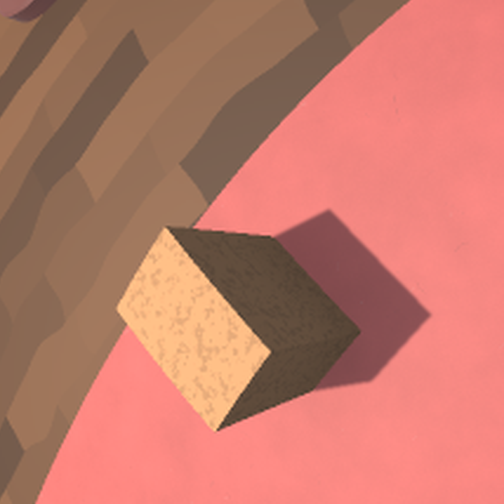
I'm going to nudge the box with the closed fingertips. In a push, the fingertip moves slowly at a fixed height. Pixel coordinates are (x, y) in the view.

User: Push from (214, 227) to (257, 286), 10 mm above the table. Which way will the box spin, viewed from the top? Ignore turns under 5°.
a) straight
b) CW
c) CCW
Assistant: a

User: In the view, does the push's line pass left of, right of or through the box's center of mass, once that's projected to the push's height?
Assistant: Through it
